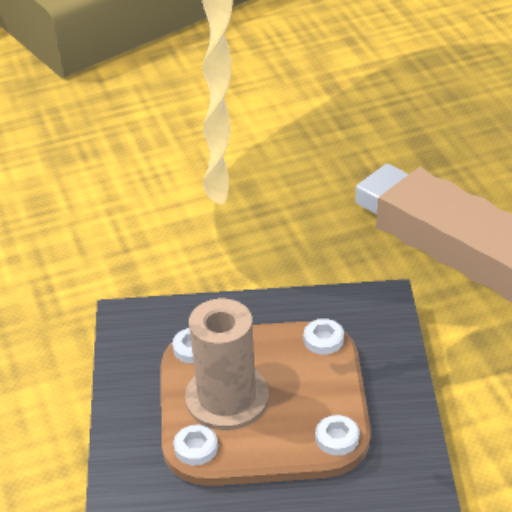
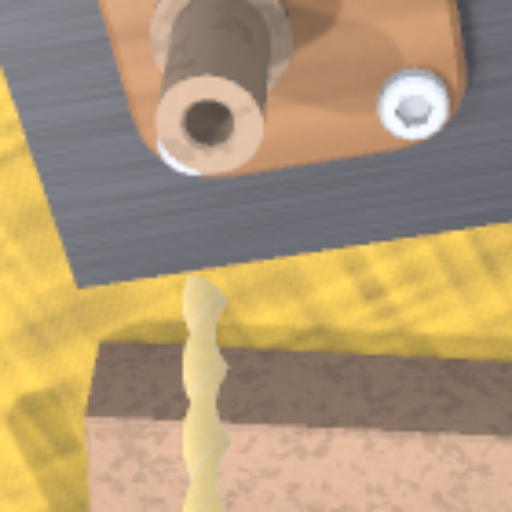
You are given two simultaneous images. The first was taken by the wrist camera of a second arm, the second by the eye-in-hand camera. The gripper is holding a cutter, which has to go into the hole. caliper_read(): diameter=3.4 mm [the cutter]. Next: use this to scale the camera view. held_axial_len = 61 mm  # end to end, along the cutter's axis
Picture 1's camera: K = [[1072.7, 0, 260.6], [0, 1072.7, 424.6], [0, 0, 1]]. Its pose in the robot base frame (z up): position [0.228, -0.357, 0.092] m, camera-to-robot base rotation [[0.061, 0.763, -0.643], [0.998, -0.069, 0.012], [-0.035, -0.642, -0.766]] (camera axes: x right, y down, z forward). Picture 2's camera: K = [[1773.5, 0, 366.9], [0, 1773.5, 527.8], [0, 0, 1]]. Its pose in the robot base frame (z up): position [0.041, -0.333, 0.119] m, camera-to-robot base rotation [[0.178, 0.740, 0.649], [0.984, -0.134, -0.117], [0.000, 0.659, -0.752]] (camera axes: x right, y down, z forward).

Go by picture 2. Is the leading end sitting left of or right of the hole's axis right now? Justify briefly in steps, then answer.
Leading end at (204, 288), hole at (209, 125)
Gap along the axis ≈ 23.6 mm
Pushed straight in, it lands at (222, 137)
Its miss has a component of 14.9 px right
Scale that way ≈ 11.56 px/mm
Offset = 14.9 / 11.56 = 1.3 mm
Answer: right

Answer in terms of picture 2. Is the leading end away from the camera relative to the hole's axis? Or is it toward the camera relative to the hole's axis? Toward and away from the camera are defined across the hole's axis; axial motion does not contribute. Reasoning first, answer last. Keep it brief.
Picture 2: leading end at (204, 288), hole at (209, 125)
Picture 1: leading end at (215, 197), hole at (220, 320)
Let g be the gap along the axis, d the offset away from picture 2's camera, and s the offset to the right in picture 2
s ≈ 1.3 mm
In picture 2 it looks 12.2 mm out along the axis: 0.48 g + 0.88 d - 0.01 s = 12.2
In picture 1 it looks 16.0 mm out along the axis: 0.72 g - 0.65 d - 0.26 s = 16.0
Solving: g = 23.6 mm, d = 1.0 mm
Answer: away

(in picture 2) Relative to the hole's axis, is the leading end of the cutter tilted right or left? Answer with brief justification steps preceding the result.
Leading end at (204, 288)
20 mm back along its center line: (206, 453)
If it were straight, that would be at (184, 450)
The difference has a component of 22.6 px right
At about 14.59 px/mm, that's 22.6 / 14.59 = 1.5 mm
Its tail end leans asin(1.5 / 20) = 4° that way, so its leading end points left
Answer: left
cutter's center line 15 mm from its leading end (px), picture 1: (216, 98)
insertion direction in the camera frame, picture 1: [0.03, 0.64, 0.77]
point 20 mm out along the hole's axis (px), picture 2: (192, 249)
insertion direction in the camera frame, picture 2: [0.00, -0.66, 0.75]
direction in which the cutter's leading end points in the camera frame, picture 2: [-0.08, -0.67, 0.74]
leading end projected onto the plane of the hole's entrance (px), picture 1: (226, 326)

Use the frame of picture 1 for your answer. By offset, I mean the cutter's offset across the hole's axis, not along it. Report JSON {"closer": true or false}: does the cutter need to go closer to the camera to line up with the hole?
{"closer": false}

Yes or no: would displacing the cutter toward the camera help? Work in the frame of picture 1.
No

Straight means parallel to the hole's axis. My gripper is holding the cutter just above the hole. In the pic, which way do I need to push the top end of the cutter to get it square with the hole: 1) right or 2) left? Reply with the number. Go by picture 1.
2
